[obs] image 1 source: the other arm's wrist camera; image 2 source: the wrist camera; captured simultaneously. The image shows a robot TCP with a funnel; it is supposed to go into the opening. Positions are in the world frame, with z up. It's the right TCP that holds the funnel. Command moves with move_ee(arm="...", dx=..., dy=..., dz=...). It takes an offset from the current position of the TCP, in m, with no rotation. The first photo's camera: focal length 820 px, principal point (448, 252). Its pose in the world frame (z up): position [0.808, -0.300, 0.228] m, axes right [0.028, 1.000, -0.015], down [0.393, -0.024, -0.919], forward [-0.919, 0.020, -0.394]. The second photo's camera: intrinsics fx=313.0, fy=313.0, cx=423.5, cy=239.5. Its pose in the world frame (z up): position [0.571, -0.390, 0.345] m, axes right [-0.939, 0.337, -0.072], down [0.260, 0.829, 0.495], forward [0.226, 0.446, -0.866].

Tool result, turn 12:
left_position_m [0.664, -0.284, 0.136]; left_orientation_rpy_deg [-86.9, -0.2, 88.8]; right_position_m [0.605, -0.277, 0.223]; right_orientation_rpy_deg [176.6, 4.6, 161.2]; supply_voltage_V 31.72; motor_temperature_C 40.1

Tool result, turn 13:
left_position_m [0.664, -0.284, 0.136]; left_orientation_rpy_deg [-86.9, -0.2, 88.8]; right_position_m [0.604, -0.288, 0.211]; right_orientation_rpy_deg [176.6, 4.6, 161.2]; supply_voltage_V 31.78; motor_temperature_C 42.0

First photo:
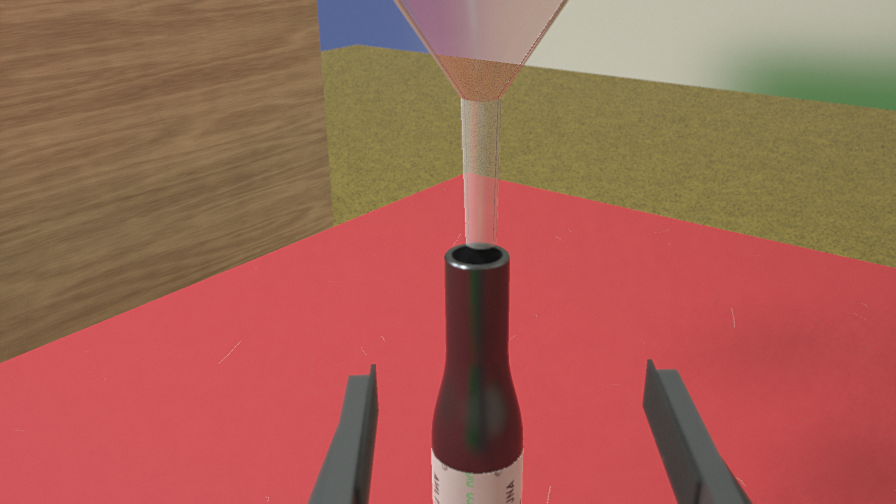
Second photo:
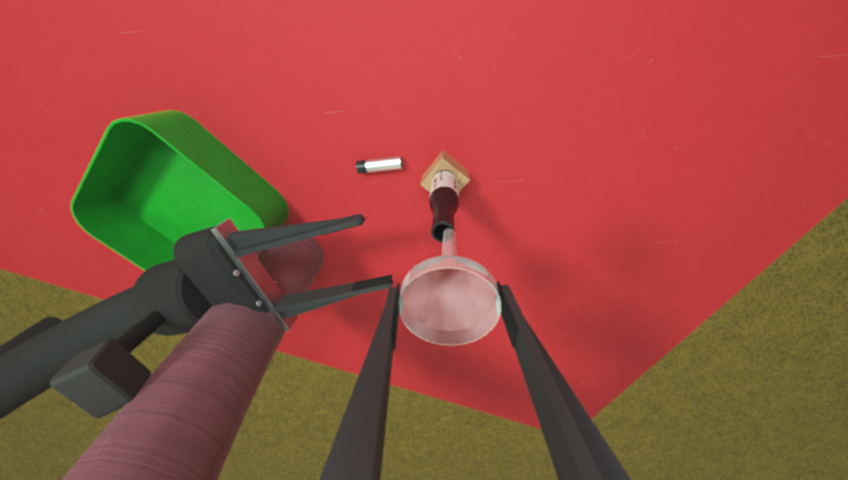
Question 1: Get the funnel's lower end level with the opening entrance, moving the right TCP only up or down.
move_ee(arm="right", dx=0.000, dy=0.000, dz=-0.001)
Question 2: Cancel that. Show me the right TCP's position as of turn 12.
[0.605, -0.277, 0.223]
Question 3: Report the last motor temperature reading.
42.0 C
